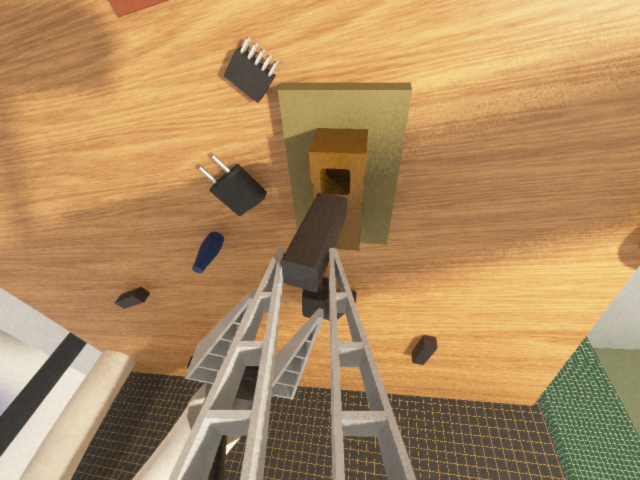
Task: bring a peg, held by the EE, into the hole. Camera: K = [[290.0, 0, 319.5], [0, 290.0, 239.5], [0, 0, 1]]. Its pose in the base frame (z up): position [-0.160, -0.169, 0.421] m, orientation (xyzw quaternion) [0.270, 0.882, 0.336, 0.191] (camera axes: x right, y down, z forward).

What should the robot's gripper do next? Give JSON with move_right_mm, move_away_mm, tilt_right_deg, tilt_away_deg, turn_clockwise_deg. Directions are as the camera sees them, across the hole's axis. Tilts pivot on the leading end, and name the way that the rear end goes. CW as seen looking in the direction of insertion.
{"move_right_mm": -1.1, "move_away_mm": 0.3, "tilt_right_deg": 9, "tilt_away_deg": -1, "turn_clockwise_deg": -3}
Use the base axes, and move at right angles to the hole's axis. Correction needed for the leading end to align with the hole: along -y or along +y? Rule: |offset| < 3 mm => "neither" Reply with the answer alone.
neither
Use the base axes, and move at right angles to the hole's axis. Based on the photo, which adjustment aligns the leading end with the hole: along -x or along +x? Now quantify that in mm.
+x, 1.0 mm
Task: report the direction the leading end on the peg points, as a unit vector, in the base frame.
[-0.12, 0.09, -0.99]
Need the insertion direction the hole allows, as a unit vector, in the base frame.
[0.00, 0.00, -1.00]
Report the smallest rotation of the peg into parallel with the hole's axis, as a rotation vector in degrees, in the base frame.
[-5, -7, 0]
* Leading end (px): x=331, y=207
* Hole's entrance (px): x=335, y=182
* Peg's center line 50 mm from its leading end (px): x=301, y=271
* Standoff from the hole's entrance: 26.1 mm
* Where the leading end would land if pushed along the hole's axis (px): x=336, y=182
